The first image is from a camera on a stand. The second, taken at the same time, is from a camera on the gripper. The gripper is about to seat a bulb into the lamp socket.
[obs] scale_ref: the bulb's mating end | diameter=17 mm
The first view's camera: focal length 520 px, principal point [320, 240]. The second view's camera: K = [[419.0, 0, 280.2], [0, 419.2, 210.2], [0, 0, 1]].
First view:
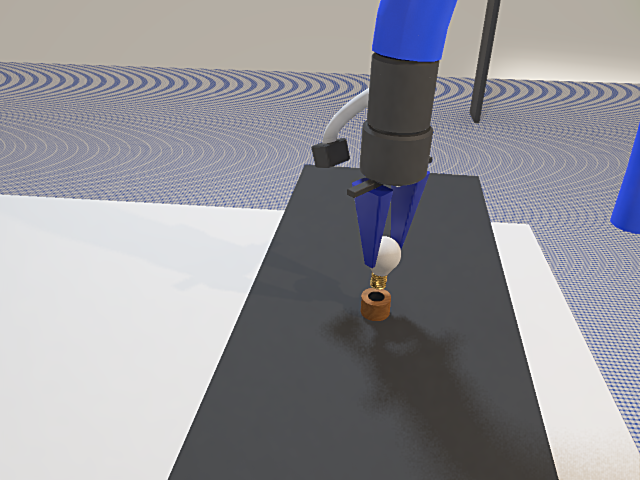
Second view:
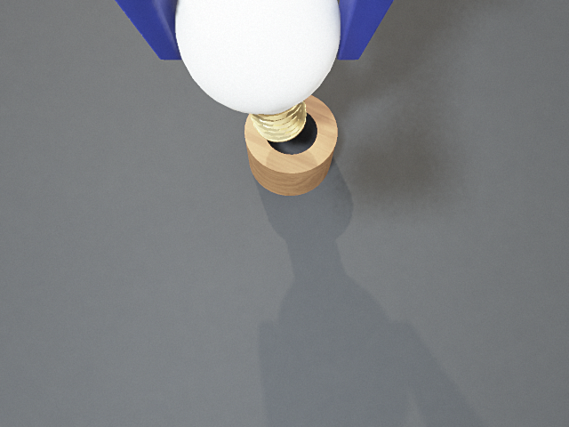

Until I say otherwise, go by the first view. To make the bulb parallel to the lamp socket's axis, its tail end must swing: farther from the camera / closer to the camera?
Closer
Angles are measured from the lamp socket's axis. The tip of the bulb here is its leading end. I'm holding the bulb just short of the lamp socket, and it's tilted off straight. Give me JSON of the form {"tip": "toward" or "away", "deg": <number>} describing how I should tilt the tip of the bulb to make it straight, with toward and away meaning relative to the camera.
{"tip": "away", "deg": 6}
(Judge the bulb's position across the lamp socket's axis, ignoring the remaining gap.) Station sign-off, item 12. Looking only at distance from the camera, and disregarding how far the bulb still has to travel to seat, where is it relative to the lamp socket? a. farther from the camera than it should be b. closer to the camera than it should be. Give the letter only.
a
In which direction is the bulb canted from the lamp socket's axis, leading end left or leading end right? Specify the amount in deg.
4 degrees left
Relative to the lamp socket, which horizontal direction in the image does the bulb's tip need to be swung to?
Right
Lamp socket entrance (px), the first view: [376, 296]
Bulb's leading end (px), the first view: [377, 285]
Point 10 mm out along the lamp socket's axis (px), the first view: [376, 288]
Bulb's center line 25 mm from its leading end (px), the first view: [381, 265]
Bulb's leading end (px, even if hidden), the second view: [280, 119]
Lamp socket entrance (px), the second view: [291, 130]
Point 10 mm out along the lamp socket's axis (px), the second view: [291, 114]
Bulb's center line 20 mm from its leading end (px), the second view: [270, 80]
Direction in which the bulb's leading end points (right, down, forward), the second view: [0.12, 0.32, 0.94]
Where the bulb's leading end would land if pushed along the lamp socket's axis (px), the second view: [280, 136]
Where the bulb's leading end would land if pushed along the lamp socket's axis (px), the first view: [376, 294]
